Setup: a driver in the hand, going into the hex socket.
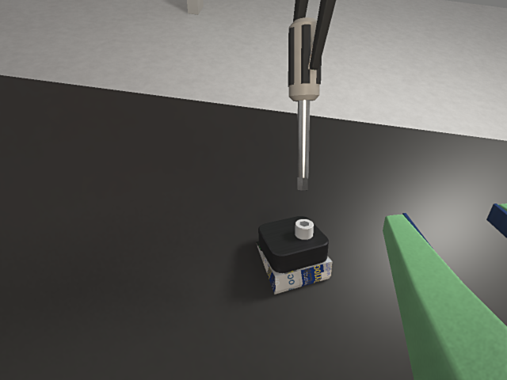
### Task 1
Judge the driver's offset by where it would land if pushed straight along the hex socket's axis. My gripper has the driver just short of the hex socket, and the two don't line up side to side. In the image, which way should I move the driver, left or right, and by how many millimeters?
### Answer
Right, 2.3 mm
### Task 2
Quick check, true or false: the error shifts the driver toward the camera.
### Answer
True
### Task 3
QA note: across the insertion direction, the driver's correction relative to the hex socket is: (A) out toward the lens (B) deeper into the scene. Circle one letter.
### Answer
B
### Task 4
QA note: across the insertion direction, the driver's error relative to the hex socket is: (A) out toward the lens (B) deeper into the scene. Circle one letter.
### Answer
A
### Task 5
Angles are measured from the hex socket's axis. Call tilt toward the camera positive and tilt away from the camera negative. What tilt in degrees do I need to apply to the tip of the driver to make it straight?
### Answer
-14°
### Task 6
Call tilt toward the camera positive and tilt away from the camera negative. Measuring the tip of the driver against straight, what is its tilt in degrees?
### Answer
+14°
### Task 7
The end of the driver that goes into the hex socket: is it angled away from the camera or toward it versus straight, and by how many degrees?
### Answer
Toward the camera, 14°
